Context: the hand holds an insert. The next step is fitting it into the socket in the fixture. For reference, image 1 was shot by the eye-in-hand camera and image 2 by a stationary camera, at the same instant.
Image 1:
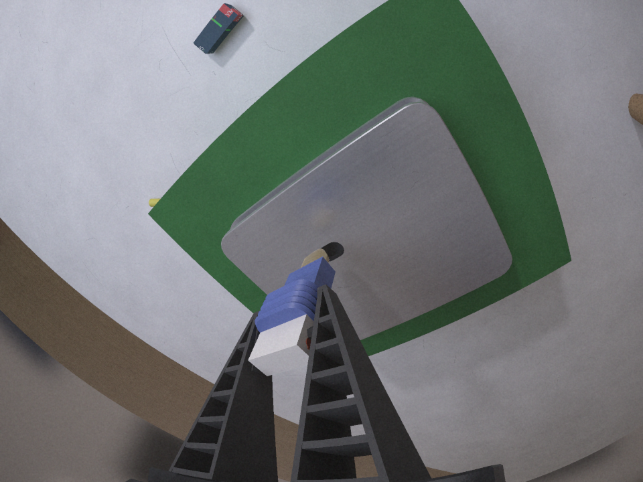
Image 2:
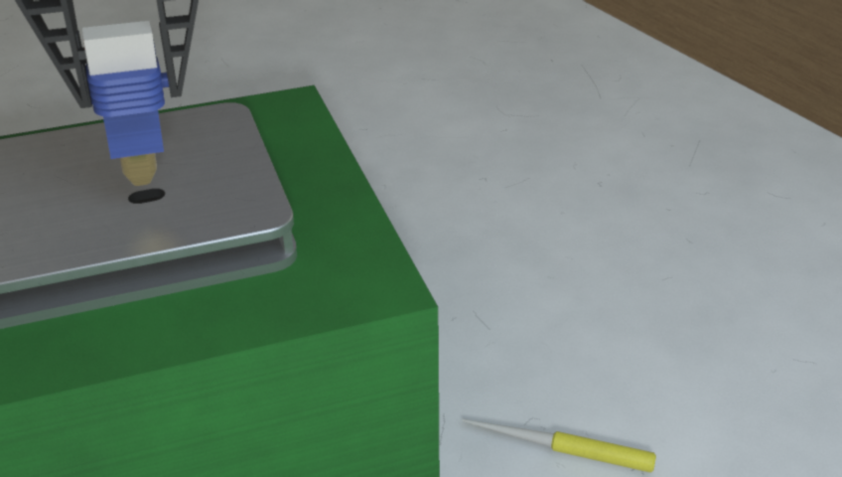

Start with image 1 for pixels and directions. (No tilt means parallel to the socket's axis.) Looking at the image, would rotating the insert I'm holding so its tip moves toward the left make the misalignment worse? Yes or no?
No
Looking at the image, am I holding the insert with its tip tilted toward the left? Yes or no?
No
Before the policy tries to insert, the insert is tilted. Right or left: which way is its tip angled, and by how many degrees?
Right, 4 degrees
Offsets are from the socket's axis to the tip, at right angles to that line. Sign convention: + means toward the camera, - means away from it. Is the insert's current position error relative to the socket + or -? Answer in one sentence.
The error is +.
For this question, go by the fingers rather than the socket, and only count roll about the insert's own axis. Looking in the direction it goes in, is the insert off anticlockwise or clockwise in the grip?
anticlockwise
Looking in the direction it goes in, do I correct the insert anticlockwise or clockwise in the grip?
clockwise
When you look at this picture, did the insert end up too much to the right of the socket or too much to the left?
left
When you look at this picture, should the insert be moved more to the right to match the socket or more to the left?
right
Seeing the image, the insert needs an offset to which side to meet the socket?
The right
